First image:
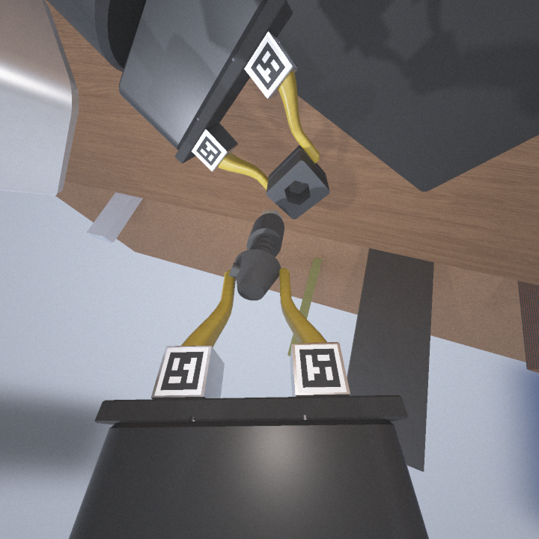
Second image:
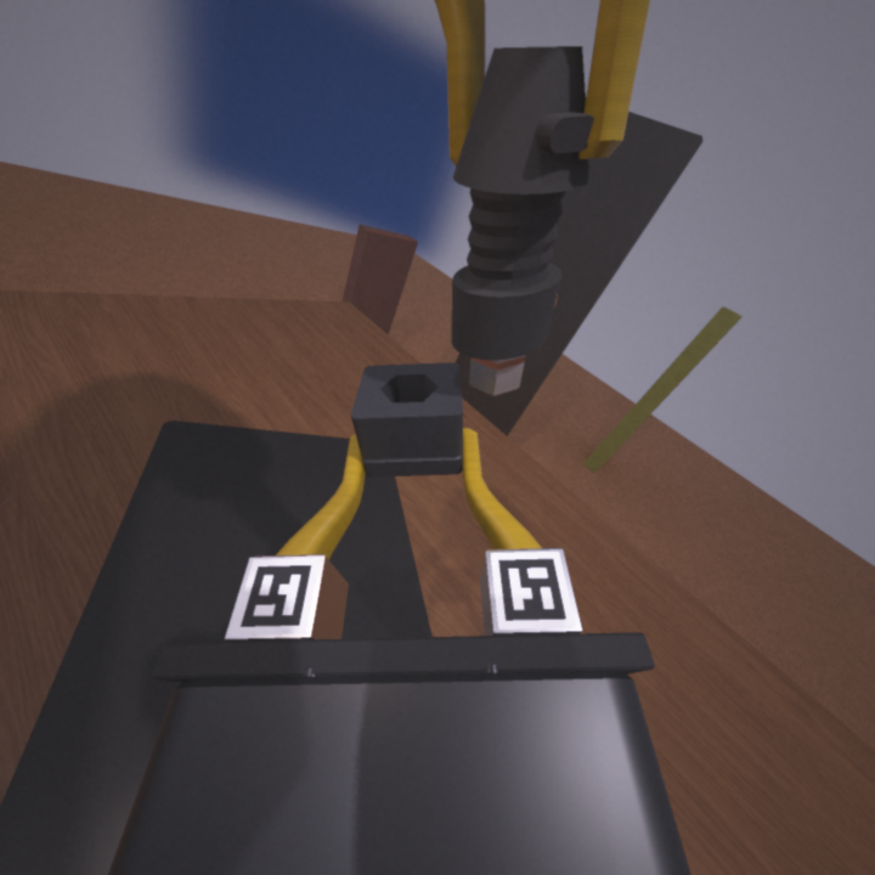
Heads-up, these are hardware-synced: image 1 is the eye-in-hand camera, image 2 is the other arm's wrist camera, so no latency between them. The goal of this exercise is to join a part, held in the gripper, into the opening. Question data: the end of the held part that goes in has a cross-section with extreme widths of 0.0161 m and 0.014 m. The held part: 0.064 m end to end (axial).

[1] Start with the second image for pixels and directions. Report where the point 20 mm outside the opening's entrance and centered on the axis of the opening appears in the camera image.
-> (401, 320)

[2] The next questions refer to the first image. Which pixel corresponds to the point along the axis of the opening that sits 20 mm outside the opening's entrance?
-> (298, 212)

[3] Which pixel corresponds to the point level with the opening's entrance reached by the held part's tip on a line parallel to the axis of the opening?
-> (271, 218)

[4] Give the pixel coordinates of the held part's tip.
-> (271, 218)

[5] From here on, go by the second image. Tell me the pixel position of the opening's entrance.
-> (409, 387)

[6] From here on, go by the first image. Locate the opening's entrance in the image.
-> (297, 193)

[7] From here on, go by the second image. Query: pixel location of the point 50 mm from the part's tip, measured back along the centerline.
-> (522, 162)

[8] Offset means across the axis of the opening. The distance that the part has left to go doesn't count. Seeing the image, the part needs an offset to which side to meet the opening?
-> The left

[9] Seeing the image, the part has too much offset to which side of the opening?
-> The right

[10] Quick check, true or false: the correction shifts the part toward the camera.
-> True

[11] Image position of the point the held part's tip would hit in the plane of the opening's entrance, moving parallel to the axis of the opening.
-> (493, 381)

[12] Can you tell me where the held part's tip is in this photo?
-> (493, 378)

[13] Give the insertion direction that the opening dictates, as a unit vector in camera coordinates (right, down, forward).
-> [0.04, 0.75, 0.66]

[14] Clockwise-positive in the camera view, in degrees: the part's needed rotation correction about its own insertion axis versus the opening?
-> 23°

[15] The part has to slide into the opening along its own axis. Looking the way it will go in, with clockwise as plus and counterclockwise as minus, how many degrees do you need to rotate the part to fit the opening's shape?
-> +23°

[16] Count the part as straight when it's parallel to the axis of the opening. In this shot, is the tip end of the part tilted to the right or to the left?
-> It's tilted to the left.

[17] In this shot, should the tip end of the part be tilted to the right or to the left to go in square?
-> It should be tilted to the right.

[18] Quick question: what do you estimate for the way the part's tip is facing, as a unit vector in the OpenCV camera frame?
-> [0.01, 0.67, 0.74]

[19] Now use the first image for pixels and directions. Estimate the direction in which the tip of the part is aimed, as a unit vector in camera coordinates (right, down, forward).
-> [0.16, -0.70, 0.69]

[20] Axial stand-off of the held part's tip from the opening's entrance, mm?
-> 1 mm

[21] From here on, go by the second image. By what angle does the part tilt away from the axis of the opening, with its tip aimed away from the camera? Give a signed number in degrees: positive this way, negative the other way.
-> 6
